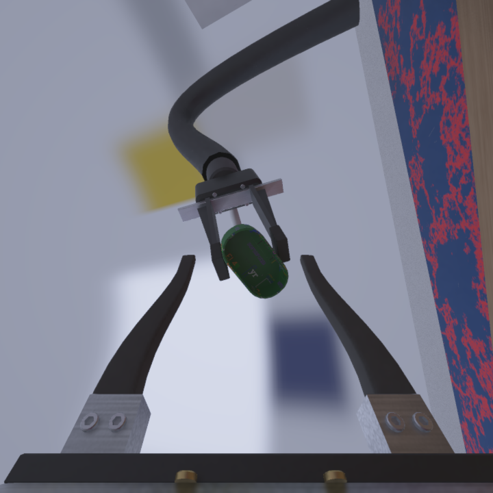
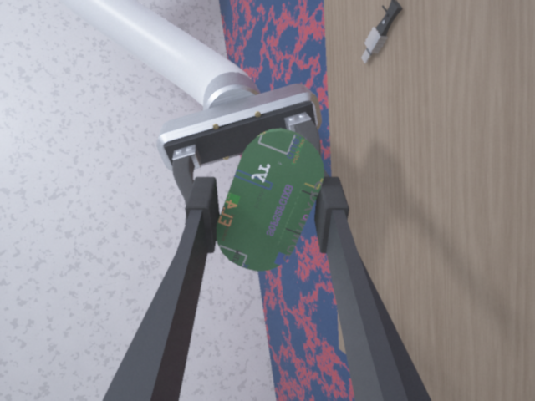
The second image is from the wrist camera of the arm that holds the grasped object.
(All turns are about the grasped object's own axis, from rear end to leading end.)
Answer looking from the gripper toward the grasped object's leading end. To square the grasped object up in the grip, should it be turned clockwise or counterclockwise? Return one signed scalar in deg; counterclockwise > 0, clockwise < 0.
21
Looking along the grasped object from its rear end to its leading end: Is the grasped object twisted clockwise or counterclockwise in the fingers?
clockwise
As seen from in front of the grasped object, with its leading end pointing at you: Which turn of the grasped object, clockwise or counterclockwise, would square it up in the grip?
clockwise
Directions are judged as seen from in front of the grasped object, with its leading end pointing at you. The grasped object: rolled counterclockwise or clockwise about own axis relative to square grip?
counterclockwise
